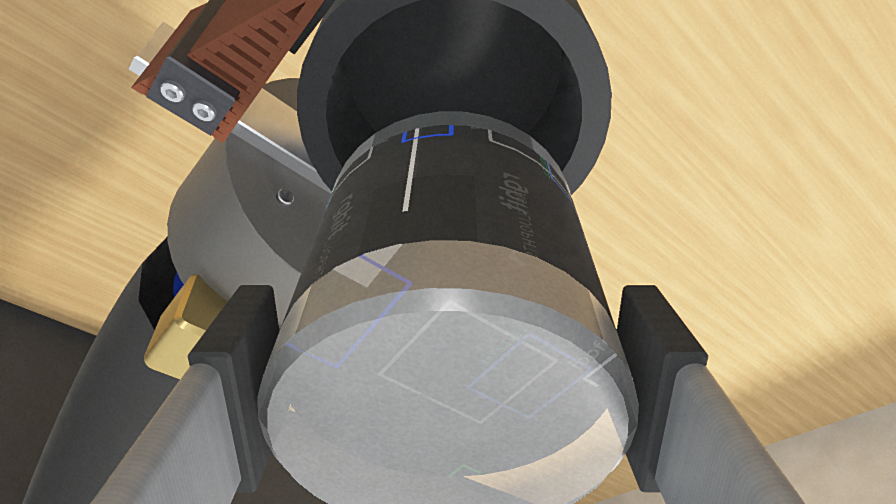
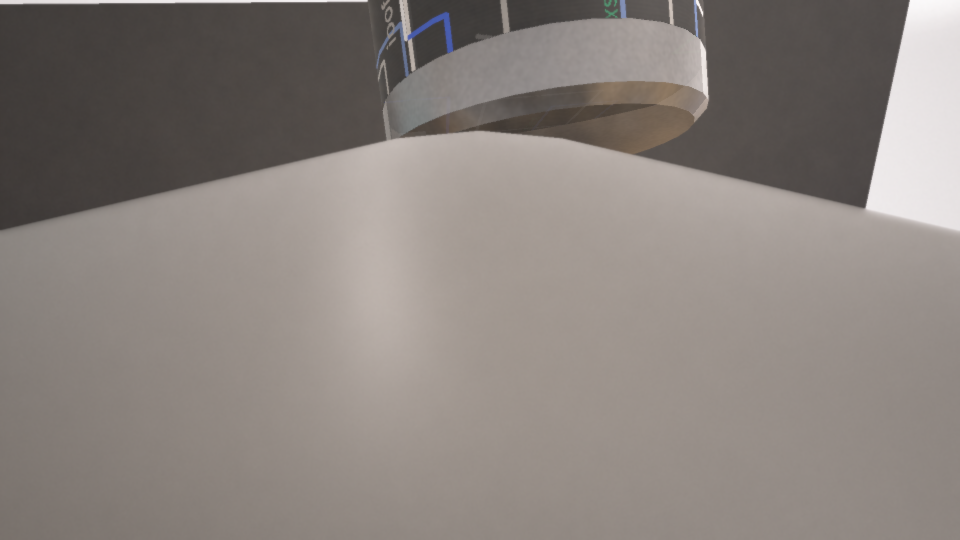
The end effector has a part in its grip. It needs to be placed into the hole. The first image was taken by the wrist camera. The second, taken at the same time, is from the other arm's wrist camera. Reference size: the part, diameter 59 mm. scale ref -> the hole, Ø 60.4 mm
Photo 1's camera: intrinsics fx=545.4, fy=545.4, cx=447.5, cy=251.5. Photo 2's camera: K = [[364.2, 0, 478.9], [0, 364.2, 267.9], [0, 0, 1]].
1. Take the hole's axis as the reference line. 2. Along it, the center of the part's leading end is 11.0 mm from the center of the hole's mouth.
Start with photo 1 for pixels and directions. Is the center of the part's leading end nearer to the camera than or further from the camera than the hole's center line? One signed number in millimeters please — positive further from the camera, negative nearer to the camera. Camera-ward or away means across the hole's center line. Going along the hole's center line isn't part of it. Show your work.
Photo 1: leading end at (451, 222), hole at (454, 129)
Photo 2: leading end at (537, 154), hole at (477, 210)
Let g be the gap along the axis, d the offset away from photo 1's camera, and s the offset to the right in photo 1
s ≈ -1.0 mm
In photo 1 it looks 22.6 mm out along the axis: 0.5 g + 0.86 d + 0.01 s = 22.6
In photo 2 it looks 10.8 mm out along the axis: 1.0 g - 0.01 d + 0.01 s = 10.8
Solving: g = 11.0 mm, d = 19.9 mm
So: 19.9

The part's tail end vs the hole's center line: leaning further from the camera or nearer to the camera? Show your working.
If it were straight, the part would be seen about 40° from end-on
It's seen about 33° from end-on
Its tail end leans 40 - 33 = 7° nearer to the camera, so its leading end points further from the camera
So: nearer

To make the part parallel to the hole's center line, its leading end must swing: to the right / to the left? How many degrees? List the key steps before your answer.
Leading end at (451, 222)
50 mm back along its center line: (448, 378)
If it were straight, that would be at (452, 399)
The difference has a component of 3.6 px to the left
At about 5.63 px/mm, that's 3.6 / 5.63 = 0.6 mm
Its tail end leans asin(0.6 / 50) = 1° that way, so its leading end points to the right
So: left, 1°
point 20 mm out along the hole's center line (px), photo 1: (454, 177)
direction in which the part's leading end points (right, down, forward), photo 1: [0.01, -0.59, 0.81]
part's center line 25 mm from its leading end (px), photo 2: (525, 26)
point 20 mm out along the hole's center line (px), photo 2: (475, 125)
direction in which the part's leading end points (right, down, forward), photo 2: [0.11, 0.99, 0.09]
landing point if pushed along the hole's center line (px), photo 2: (537, 209)
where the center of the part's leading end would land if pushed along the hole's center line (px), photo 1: (450, 195)
